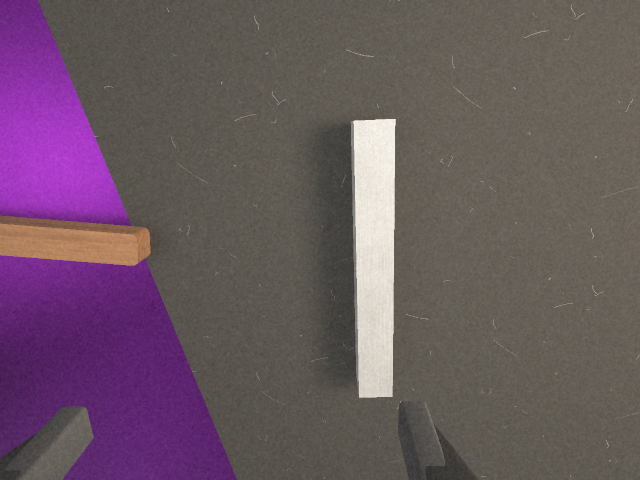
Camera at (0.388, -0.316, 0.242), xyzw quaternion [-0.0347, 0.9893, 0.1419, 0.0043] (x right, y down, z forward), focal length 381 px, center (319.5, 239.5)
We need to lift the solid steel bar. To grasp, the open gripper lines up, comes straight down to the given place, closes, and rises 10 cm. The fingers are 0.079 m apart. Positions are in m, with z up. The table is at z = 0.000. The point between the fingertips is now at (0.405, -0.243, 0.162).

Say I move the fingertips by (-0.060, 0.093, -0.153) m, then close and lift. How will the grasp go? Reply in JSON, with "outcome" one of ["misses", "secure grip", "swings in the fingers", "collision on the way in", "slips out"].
{"outcome": "swings in the fingers"}

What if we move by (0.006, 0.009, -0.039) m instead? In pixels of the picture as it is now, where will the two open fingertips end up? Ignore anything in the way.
(141, 361) and (358, 357)

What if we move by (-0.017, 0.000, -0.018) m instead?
(181, 381) and (442, 377)
